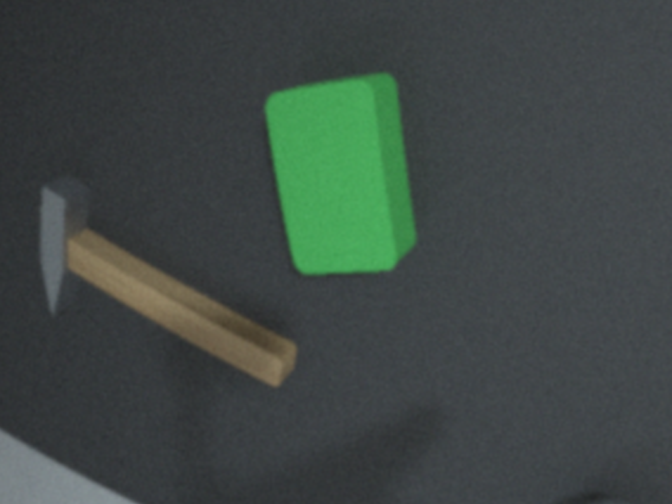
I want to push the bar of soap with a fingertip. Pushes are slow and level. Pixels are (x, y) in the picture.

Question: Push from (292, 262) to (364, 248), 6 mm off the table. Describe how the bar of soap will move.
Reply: It slides, and turns counterclockwise by about 35° (seen from above).

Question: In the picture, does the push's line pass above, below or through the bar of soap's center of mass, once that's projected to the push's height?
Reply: Below it

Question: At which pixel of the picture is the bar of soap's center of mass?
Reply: (341, 174)
